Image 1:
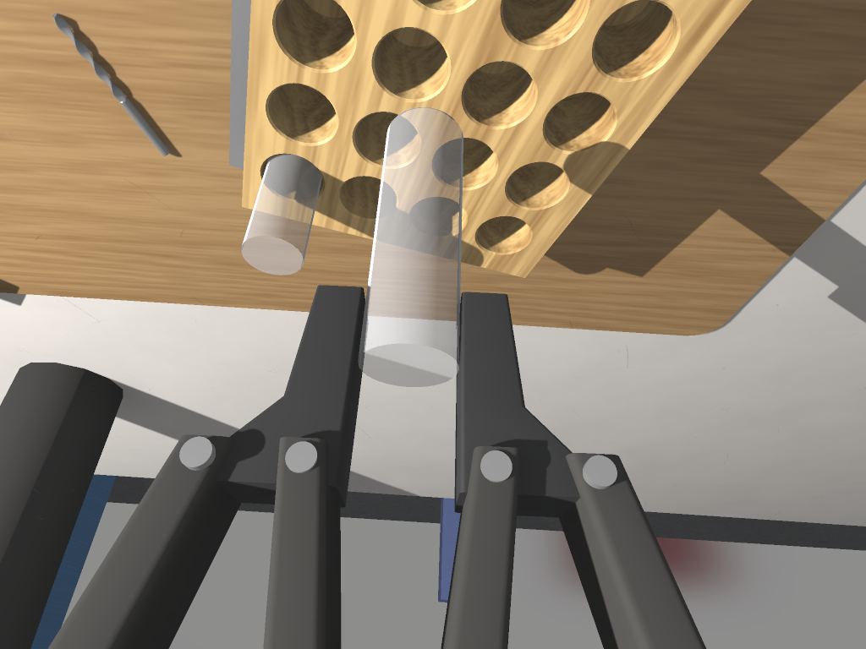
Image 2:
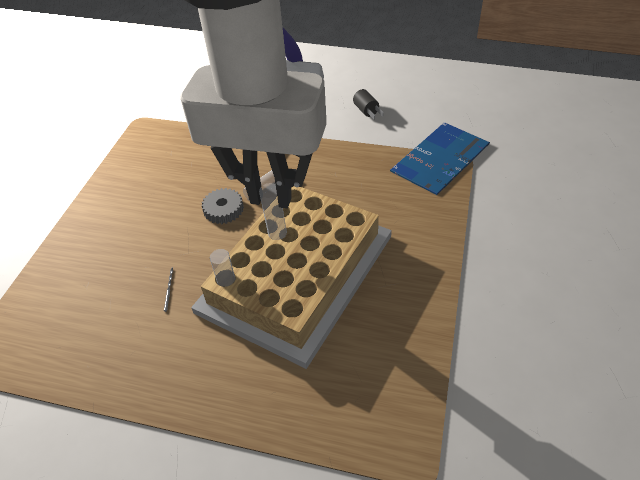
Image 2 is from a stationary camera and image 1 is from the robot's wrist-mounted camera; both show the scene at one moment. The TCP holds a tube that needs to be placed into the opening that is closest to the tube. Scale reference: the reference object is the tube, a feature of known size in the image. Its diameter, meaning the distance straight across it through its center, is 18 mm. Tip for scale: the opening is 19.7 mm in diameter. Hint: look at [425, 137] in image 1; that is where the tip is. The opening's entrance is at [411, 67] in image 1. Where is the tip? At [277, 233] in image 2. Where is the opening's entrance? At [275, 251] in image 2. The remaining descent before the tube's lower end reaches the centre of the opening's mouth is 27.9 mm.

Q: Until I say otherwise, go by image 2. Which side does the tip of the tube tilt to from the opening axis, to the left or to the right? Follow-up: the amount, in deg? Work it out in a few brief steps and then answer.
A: Tip at [277, 233]
50 mm back along its center line: [270, 198]
If it were straight, that would be at [271, 196]
The difference has a component of 1.1 px to the left
At about 1.12 px/mm, that's 1.1 / 1.12 = 1.0 mm
Its tail end leans asin(1.0 / 50) = 1° that way, so its tip points to the right
Final answer: 1° right
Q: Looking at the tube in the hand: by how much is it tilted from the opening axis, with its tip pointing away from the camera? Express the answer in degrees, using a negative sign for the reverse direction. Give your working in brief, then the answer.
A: If it were straight, the tube would be seen about 43° from end-on
It's seen about 40° from end-on
Its tail end leans 43 - 40 = 3° nearer to the camera, so its tip points further from the camera
Final answer: 3
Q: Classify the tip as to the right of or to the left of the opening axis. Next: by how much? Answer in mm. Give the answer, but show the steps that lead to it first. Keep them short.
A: Tip at [277, 233], opening at [275, 251]
Gap along the axis ≈ 27.9 mm
Pushed straight in, it lands at [280, 252]
Its miss has a component of 4.6 px to the right
Scale that way ≈ 1.0 px/mm
Offset = 4.6 / 1.0 = 4.6 mm
Final answer: 4.6 mm right
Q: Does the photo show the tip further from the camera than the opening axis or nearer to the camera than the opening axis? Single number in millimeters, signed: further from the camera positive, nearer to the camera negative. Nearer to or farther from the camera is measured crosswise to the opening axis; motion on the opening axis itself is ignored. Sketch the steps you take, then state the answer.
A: Image 2: tip at [277, 233], opening at [275, 251]
Image 1: tip at [425, 137], opening at [411, 67]
Let g be the gap along the axis, d the offset away from image 2's camera, and s the offset to the right in image 2
s ≈ 4.5 mm
In image 2 it looks 16.8 mm out along the axis: 0.65 g + 0.76 d = 16.8
In image 1 it looks 14.3 mm out along the axis: 0.52 g - 0.75 d - 0.4 s = 14.3
Solving: g = 28.1 mm, d = -2.0 mm
Final answer: -2.0
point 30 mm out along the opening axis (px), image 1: [403, 141]
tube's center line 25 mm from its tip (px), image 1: [419, 218]
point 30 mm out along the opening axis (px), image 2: [272, 231]
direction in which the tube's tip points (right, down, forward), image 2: [0.06, 0.63, 0.78]
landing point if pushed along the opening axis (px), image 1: [430, 68]
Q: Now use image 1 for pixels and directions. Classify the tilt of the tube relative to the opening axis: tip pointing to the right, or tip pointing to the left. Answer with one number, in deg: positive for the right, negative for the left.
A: 0
